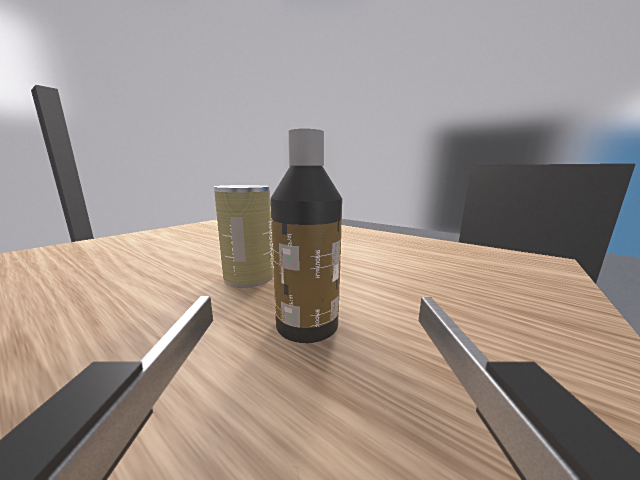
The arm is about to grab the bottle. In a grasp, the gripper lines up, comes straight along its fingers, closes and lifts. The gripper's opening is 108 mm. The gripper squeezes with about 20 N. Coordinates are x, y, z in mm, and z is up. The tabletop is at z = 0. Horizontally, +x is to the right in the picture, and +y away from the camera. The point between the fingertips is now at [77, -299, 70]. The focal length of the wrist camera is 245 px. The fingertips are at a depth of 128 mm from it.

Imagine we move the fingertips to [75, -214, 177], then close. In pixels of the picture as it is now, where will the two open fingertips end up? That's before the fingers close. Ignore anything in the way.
[243, 119] and [388, 121]

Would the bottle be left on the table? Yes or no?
Yes

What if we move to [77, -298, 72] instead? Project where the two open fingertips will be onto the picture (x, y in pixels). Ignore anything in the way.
[212, 305] and [419, 305]

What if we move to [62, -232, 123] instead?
[223, 194] and [371, 195]
